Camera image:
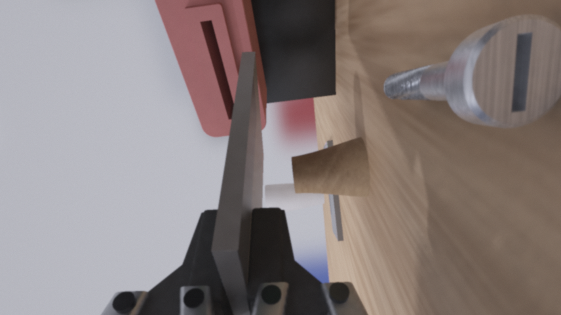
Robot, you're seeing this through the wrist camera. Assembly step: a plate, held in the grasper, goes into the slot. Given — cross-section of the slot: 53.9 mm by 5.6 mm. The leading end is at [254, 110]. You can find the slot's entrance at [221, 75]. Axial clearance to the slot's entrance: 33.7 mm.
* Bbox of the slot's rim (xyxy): [199, 20, 237, 119]
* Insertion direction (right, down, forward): [-0.05, -0.70, 0.71]
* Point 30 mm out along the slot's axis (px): [213, 104]
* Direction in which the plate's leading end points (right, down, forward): [-0.05, -0.72, 0.69]
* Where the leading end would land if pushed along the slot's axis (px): [256, 77]
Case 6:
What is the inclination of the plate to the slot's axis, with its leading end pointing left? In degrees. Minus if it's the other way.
0
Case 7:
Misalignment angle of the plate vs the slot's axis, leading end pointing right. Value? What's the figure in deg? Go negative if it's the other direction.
0
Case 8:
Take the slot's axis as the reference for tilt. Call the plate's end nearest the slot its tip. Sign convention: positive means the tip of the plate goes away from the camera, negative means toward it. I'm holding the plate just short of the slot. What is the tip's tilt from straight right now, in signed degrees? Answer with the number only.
-2
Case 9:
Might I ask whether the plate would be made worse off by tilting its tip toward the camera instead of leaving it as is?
Yes
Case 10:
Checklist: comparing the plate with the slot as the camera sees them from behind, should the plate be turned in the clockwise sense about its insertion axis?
No
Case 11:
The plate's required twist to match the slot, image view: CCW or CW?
CCW
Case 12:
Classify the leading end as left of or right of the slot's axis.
Right
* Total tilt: 2 deg
